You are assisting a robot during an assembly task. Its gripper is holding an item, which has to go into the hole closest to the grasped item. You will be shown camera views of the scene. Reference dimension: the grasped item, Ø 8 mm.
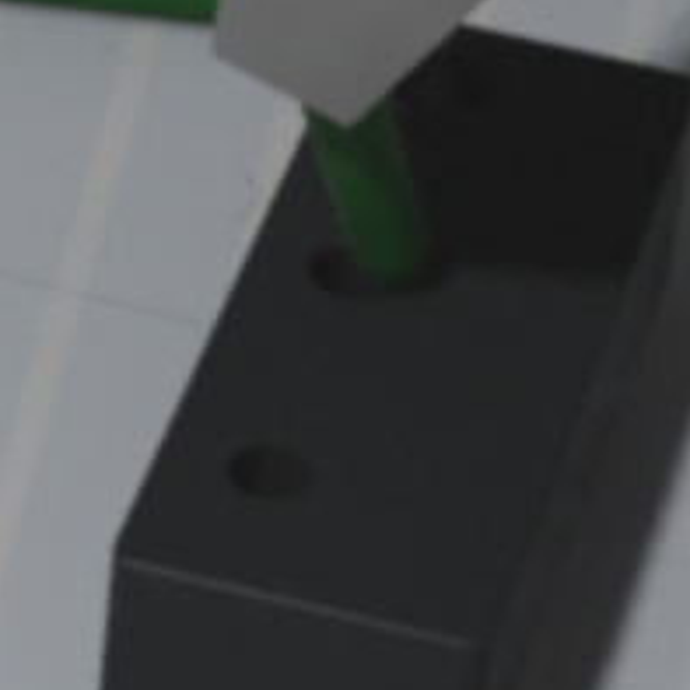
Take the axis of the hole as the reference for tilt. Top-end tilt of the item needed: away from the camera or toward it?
The top end needs tilting 5° away from the camera.

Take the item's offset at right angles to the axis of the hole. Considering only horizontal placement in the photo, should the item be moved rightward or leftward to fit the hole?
It should be moved leftward.

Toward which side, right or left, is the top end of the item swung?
left

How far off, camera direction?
2.1 mm too close to the camera.
